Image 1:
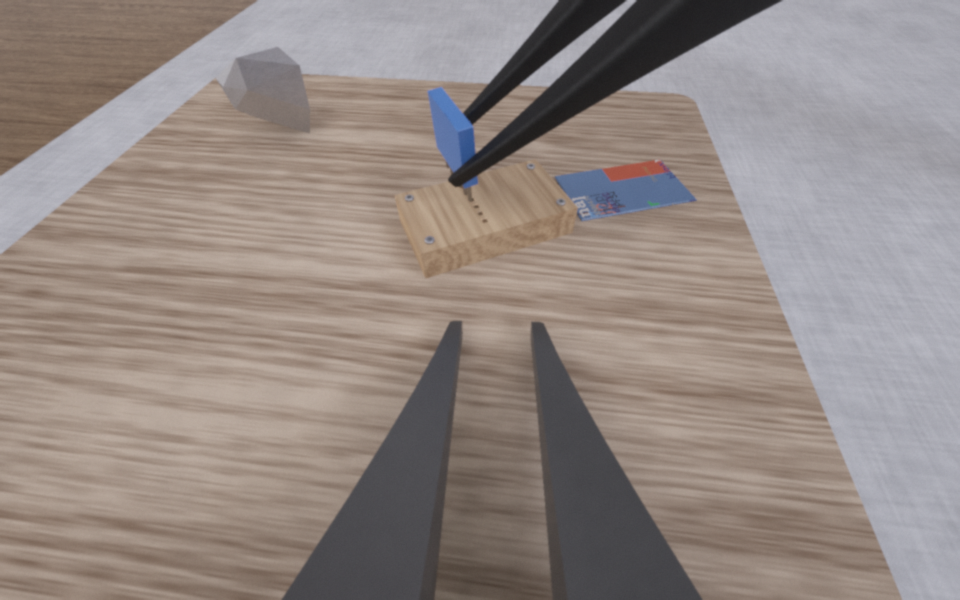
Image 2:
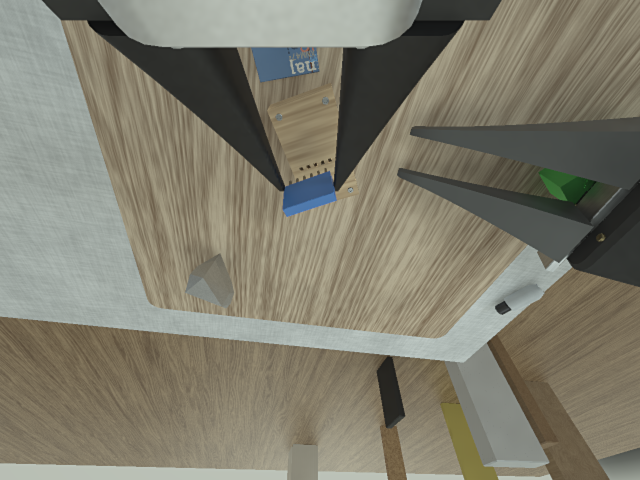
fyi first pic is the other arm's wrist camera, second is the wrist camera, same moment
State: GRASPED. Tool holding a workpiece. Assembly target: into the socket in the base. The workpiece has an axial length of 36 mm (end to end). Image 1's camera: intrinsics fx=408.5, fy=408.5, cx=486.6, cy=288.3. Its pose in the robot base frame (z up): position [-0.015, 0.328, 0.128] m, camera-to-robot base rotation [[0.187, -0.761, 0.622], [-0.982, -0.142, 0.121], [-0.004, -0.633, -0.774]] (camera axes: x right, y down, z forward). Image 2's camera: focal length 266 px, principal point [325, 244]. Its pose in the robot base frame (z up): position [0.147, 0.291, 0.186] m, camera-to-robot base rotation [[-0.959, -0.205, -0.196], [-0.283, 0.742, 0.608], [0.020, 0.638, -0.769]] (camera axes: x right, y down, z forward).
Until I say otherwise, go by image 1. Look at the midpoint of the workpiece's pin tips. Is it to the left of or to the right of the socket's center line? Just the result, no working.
left
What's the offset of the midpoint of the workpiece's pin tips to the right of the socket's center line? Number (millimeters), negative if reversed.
-6.2
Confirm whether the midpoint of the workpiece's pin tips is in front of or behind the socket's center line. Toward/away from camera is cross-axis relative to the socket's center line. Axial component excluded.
behind
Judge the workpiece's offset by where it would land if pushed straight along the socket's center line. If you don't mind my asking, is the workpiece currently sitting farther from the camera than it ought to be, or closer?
farther
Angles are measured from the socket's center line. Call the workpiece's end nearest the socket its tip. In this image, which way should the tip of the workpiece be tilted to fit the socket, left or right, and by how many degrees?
Left, 3 degrees
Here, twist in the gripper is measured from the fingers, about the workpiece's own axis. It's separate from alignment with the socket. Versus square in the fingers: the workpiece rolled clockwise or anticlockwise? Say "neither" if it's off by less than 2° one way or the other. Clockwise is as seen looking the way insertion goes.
anticlockwise
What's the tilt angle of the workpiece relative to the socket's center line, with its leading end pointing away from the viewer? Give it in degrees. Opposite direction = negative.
3
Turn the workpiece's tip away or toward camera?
toward
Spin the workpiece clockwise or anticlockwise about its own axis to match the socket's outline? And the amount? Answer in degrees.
2° clockwise
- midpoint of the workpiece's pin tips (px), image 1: [458, 183]
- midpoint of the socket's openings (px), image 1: [473, 202]
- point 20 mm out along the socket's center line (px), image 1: [472, 163]
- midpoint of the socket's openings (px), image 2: [319, 163]
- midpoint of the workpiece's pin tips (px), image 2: [307, 175]
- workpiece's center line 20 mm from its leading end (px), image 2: [308, 190]
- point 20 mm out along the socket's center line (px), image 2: [319, 176]
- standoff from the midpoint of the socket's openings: 5.4 mm
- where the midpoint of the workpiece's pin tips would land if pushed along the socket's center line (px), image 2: [308, 172]
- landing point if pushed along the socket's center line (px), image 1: [459, 193]
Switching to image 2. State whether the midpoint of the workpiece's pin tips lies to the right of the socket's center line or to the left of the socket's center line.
left
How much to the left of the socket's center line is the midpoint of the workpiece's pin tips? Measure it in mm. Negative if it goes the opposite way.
7.3
